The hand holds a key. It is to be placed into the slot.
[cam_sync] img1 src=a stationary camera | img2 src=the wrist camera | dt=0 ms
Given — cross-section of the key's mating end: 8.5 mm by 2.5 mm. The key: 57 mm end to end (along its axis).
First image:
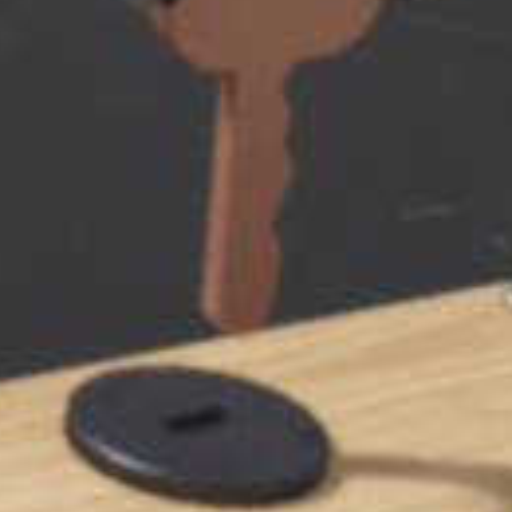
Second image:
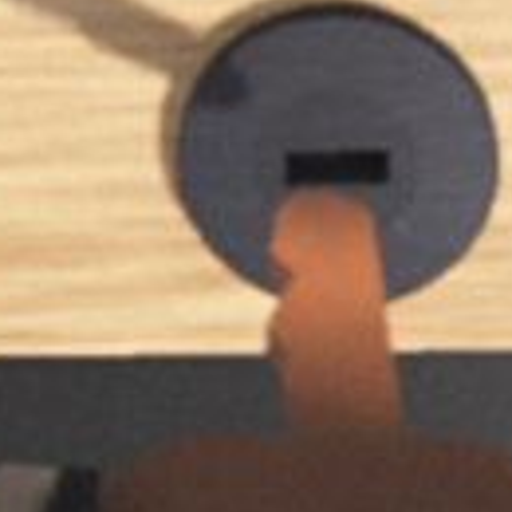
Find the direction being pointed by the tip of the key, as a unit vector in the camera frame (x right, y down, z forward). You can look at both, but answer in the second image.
[0.02, -0.33, 0.94]

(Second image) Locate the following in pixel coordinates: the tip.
(313, 205)

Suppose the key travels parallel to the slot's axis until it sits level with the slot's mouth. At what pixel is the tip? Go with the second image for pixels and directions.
(314, 148)

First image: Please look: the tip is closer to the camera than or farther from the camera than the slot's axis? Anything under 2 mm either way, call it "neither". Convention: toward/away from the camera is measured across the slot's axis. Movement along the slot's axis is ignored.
neither

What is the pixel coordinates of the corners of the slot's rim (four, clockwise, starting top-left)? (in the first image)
(155, 421), (222, 407), (242, 420), (175, 434)

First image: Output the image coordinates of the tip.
(240, 332)

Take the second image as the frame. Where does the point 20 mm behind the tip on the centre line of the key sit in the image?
(326, 357)

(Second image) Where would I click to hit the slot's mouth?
(336, 167)

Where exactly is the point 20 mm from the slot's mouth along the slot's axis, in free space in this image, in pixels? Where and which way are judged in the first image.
(228, 247)

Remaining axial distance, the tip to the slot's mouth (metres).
0.011 m

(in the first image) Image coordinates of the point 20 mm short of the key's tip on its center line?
(255, 152)

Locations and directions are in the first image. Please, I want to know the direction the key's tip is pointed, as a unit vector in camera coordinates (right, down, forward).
[-0.04, 0.94, 0.34]

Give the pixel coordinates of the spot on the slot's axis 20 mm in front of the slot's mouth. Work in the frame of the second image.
(339, 283)

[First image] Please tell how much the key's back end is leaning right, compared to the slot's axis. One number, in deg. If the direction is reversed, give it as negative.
-4

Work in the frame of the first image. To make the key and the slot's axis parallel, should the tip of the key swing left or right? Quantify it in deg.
4 degrees left

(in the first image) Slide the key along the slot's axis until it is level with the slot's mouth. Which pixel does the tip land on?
(224, 425)

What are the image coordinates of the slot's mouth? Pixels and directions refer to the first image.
(199, 420)

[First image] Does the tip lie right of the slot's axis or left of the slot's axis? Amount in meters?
0.003 m right

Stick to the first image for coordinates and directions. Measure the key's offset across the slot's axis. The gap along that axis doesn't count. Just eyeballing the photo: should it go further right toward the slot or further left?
It should go further left.

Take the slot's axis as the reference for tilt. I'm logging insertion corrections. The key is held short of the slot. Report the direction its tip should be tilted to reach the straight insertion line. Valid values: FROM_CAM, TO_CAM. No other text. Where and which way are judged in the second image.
FROM_CAM

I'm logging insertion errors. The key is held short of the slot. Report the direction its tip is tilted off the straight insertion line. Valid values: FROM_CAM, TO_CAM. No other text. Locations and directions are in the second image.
TO_CAM
